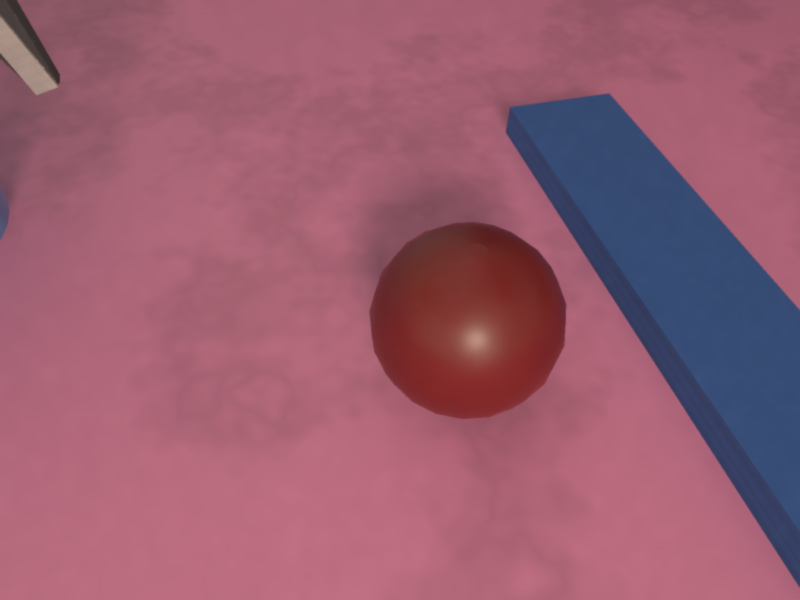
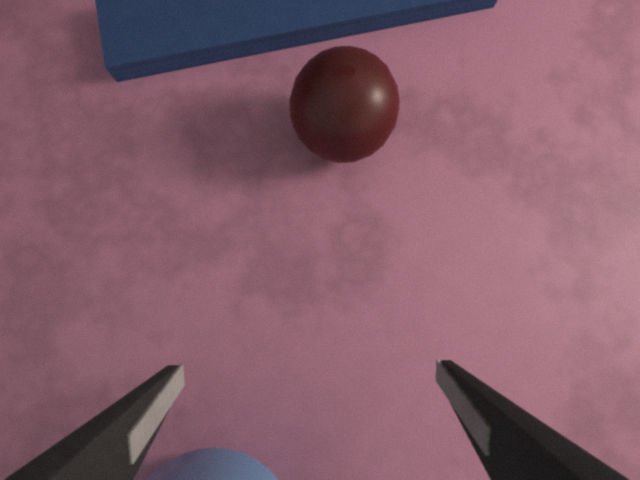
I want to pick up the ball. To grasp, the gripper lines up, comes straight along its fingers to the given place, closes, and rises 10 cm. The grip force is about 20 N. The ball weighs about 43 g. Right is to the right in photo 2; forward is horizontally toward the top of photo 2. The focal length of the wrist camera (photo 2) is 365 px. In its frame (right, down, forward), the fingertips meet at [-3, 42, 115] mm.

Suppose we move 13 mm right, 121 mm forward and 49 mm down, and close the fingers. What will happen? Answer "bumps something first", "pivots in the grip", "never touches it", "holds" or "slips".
holds

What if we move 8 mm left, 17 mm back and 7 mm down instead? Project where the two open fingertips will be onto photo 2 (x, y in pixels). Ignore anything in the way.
[160, 427] and [407, 422]

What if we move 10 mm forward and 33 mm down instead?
[213, 337] and [407, 334]

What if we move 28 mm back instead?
[176, 475] and [442, 469]

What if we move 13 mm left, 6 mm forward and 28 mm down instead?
[177, 348] and [378, 345]

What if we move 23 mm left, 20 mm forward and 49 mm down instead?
[172, 312] and [346, 309]

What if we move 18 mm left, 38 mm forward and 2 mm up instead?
[135, 252] and [376, 250]

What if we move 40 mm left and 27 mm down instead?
[102, 364] and [310, 361]

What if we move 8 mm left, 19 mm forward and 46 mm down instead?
[204, 314] and [381, 312]
